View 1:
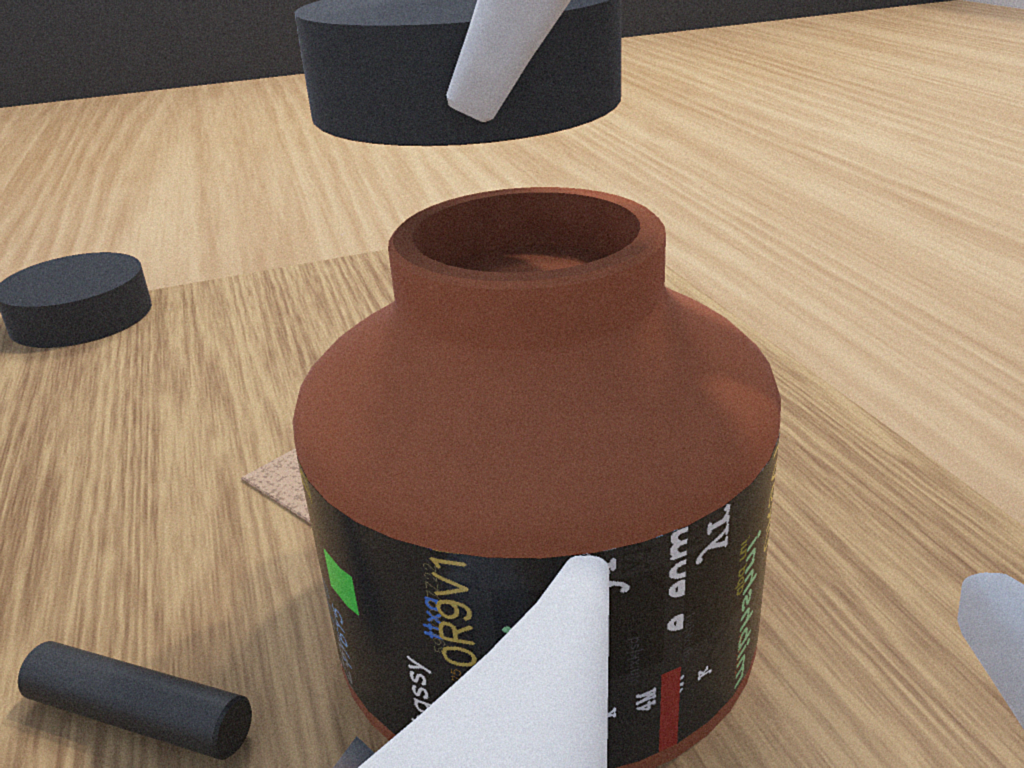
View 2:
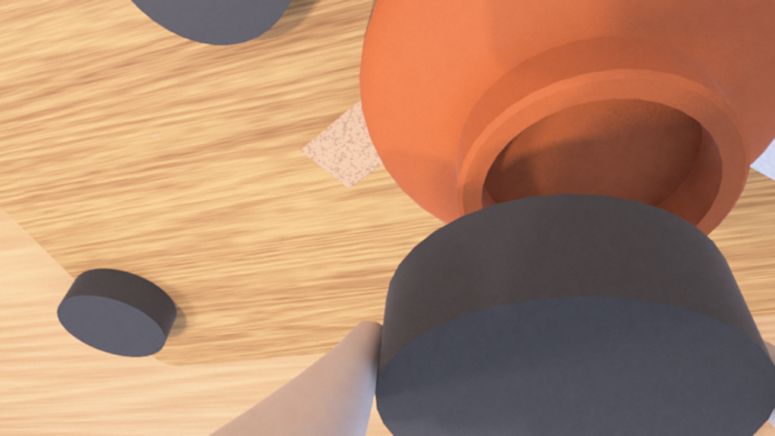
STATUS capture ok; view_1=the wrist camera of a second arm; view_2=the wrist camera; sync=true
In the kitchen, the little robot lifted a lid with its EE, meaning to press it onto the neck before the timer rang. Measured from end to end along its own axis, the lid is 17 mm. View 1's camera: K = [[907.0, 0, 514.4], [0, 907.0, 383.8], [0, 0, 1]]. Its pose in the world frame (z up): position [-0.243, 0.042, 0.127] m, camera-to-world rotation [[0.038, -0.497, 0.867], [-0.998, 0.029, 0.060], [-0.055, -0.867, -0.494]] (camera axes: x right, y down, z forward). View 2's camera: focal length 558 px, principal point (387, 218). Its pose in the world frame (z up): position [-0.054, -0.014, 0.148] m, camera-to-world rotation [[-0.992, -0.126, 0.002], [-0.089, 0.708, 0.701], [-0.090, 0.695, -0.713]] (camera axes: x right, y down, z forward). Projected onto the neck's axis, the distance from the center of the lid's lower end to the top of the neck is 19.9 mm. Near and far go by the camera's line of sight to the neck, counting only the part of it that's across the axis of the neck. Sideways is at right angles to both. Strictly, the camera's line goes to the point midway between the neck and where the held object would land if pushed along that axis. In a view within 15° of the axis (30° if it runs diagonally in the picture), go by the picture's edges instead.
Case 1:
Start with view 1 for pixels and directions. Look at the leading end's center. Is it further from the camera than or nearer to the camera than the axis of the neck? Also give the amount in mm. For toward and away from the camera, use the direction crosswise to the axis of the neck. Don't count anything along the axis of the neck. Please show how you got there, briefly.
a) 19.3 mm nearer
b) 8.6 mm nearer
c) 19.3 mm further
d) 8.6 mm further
View 1: leading end at (467, 104), neck at (525, 228)
View 2: leading end at (548, 314), neck at (596, 196)
Let g be the gap along the axis, d the offset away from view 1's camera, and s the offset to the right in view 1
s ≈ -8.9 mm
In view 1 it looks 21.6 mm out along the axis: 0.94 g + 0.34 d + 0.01 s = 21.6
In view 2 it looks -11.6 mm across the axis (right is positive): -0.9 d + 0.43 s = -11.6
Solving: g = 19.9 mm, d = 8.6 mm
Answer: d

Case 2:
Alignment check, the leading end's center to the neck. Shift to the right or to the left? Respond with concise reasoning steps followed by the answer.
Leading end at (467, 104), neck at (525, 228)
Gap along the axis ≈ 19.9 mm
Pushed straight on, it lands at (475, 215)
Its miss has a component of 49.1 px to the left
Scale that way ≈ 5.54 px/mm
Offset = 49.1 / 5.54 = 8.9 mm
Answer: right
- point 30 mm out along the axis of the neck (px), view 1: (516, 49)
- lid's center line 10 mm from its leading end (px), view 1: (462, 44)
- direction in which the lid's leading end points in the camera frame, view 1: [0.06, 0.87, 0.49]
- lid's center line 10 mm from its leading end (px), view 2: (556, 369)
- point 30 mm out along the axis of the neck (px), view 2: (634, 341)
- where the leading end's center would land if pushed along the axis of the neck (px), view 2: (536, 228)
